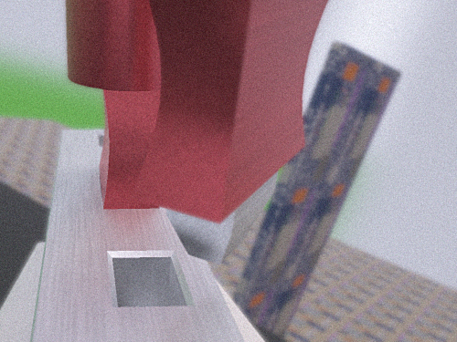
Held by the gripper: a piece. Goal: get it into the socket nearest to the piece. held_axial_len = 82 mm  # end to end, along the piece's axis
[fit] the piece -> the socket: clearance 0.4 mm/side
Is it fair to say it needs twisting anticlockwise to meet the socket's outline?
Yes
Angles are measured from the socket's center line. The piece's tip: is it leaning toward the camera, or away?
away
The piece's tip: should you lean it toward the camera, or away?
toward
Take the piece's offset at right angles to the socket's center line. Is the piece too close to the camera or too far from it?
Too close
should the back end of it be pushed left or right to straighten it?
left
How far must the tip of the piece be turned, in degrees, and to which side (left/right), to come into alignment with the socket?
2 degrees, right
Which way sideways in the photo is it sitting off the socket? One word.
right
